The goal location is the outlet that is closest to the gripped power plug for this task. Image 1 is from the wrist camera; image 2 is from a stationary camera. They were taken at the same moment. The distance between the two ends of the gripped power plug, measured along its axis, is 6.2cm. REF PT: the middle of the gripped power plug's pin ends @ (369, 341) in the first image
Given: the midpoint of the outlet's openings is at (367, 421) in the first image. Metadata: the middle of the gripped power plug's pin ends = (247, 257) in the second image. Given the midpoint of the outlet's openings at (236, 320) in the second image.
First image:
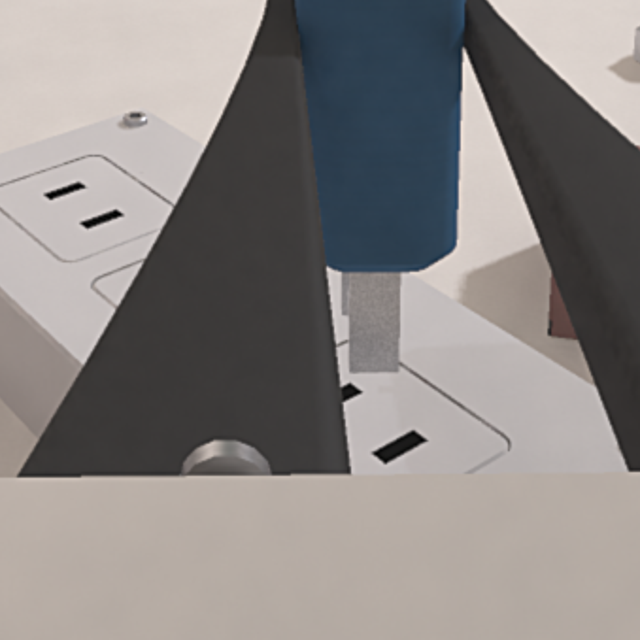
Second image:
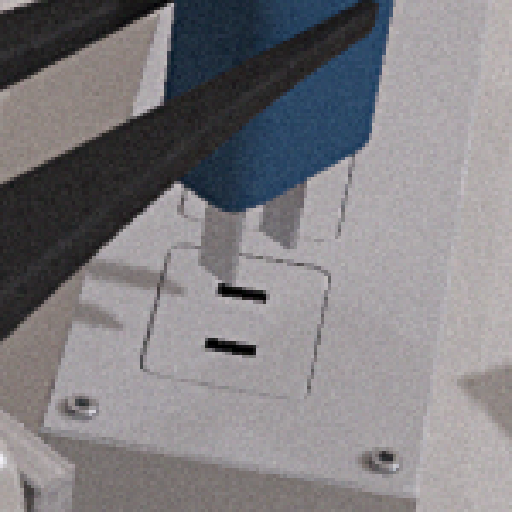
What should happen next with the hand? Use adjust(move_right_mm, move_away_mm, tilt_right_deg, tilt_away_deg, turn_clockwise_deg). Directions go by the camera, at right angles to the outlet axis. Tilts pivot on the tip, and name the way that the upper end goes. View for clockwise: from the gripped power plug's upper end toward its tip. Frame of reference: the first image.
adjust(-0.1, -0.2, 0, 0, -37)
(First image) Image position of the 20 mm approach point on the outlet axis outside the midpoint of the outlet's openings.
(368, 291)
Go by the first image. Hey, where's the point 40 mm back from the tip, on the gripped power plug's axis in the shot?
(371, 61)
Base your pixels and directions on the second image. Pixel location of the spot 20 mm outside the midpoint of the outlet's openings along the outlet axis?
(251, 217)
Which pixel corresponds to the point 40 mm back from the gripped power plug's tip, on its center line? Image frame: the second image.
(279, 37)
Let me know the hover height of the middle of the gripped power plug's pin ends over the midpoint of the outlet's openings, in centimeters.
1.23 cm
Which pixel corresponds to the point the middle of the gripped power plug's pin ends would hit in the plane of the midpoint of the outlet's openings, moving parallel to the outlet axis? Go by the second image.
(238, 320)
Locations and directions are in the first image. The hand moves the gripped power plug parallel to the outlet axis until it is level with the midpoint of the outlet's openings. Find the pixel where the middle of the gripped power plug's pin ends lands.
(368, 420)
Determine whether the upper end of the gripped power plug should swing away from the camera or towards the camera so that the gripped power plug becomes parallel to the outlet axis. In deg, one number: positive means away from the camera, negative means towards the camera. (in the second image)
0
